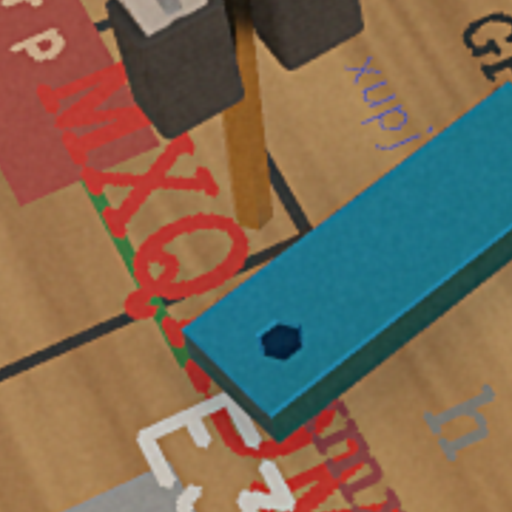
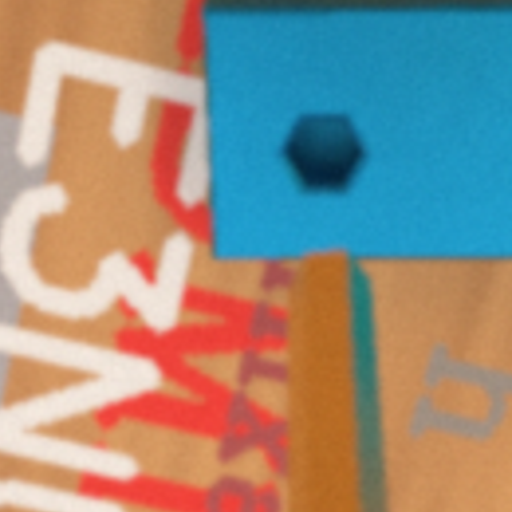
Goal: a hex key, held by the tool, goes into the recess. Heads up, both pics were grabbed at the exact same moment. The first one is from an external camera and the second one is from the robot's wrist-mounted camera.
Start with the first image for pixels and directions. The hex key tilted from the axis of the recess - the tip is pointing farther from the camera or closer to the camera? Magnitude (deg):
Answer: 3° farther

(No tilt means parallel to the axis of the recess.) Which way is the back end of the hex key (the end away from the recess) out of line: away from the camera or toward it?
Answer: Toward it

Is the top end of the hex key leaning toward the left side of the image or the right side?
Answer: Right side

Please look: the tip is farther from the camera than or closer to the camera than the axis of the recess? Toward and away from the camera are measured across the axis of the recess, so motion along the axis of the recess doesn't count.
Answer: Farther

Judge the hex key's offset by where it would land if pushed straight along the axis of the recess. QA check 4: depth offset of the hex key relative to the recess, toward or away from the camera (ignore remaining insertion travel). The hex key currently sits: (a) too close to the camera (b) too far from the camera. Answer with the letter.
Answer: b

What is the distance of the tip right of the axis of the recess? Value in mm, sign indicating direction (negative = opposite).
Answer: 1

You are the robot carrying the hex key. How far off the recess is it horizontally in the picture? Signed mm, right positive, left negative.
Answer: +1 mm

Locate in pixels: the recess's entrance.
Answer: (280, 339)

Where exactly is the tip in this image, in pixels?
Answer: (253, 214)

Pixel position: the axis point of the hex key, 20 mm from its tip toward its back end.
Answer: (243, 127)

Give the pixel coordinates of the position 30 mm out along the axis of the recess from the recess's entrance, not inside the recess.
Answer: (248, 216)

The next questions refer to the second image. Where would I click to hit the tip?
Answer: (330, 282)

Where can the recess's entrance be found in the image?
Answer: (323, 155)

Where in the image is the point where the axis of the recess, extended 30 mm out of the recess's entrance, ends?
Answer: (311, 302)

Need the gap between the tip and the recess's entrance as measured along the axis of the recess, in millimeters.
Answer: 29

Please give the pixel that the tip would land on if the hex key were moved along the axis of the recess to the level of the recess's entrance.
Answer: (338, 145)

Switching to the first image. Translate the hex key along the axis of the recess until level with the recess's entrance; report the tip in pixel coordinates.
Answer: (283, 331)

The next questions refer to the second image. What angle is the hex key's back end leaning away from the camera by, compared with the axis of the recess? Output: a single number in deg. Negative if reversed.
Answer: 5

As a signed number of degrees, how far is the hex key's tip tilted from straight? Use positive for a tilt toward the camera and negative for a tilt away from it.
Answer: +5°

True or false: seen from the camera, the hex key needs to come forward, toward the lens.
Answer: False

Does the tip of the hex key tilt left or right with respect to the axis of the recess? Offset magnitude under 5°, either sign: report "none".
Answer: none

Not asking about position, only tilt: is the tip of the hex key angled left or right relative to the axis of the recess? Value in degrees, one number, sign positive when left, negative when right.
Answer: 2
